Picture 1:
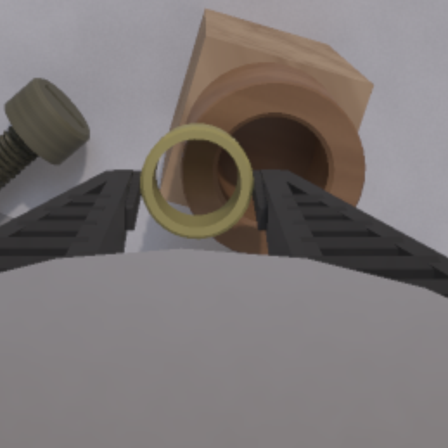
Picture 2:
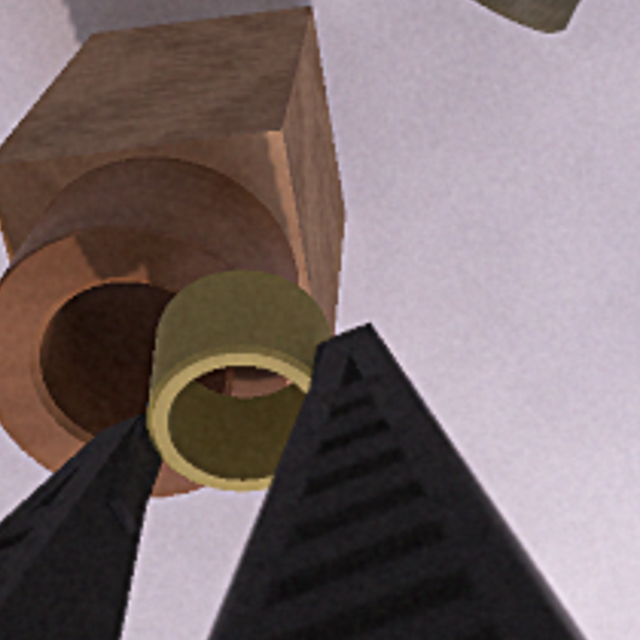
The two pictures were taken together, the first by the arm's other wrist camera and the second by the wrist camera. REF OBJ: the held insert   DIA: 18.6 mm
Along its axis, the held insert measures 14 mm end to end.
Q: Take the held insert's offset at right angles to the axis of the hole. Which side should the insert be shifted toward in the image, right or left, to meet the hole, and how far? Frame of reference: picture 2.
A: Left, 10.7 mm
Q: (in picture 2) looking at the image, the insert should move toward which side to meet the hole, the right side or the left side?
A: the left side
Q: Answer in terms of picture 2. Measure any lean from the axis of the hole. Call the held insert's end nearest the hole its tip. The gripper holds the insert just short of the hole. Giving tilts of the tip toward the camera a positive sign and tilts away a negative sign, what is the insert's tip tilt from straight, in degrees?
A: +8°
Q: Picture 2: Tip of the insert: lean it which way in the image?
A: Right
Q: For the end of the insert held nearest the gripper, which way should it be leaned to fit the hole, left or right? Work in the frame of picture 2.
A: left
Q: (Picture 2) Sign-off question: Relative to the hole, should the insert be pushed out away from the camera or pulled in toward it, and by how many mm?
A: Out away from the camera, 9.1 mm
